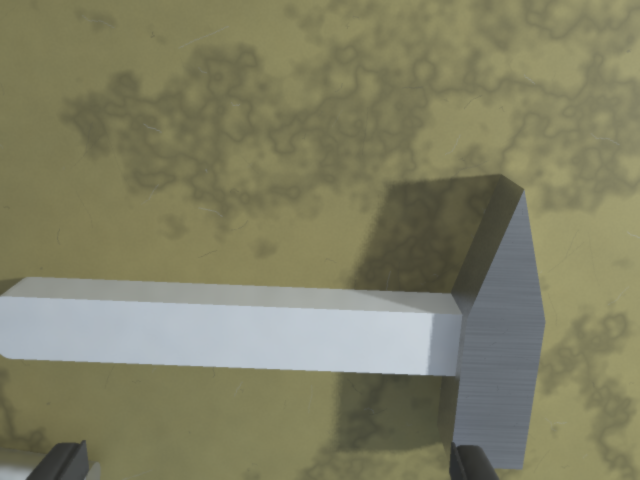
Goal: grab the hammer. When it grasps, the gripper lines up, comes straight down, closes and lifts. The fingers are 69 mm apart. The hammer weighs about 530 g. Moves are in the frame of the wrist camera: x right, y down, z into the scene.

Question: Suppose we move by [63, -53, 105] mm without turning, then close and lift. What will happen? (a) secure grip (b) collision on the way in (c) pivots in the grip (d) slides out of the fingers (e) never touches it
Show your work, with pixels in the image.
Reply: Open fingertips: [371, 206] and [563, 207]
Their height above the table: 6 mm
Way in: clear.
The fingers overlap it by 21 mm from their tips.
Width at the pads: 7 mm
Once gripped, the pads press on it about 15° from head-on.
Weight: about 530 g
Center of mass: [465, 345], 53 mm horizontally from the middle of where it's gripped
That's more twist than the pads can resist.
Answer: c
